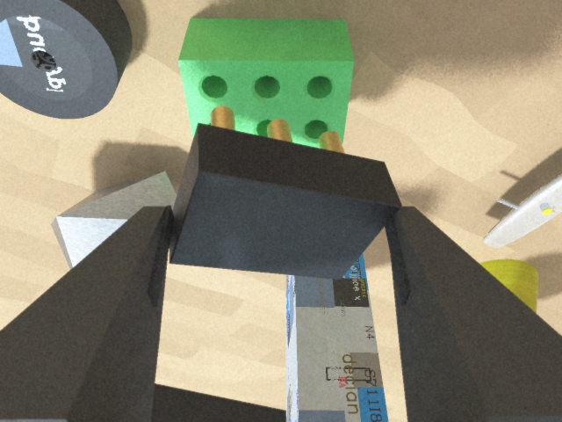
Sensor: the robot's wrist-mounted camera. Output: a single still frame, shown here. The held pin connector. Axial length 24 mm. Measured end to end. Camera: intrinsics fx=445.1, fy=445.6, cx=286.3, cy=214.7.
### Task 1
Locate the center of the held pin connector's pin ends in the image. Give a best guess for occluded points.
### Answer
(268, 149)
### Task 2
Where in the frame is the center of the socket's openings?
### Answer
(267, 111)
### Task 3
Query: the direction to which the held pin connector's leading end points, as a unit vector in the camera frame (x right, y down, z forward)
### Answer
[-0.14, -0.76, 0.63]
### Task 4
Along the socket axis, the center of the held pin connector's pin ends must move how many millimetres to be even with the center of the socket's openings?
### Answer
14 mm
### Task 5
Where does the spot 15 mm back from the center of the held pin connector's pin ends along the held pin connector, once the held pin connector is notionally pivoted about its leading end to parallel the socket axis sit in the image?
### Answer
(267, 199)
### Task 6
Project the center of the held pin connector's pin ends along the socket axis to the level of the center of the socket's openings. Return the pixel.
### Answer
(269, 111)
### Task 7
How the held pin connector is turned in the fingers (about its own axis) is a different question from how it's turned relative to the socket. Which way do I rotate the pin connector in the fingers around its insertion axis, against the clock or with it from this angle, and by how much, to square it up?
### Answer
Against the clock, 21°
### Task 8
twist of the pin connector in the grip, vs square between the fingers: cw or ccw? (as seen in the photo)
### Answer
cw
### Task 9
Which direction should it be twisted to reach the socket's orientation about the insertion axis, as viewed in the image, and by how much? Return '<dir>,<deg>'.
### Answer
counterclockwise,21
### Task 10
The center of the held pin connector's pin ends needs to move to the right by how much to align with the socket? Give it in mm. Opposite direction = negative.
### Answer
0
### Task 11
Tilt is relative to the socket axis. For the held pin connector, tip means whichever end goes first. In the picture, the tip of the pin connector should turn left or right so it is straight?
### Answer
right
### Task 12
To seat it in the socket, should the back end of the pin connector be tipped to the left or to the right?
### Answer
left
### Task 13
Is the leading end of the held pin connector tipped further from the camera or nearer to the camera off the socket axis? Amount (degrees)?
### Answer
1° nearer
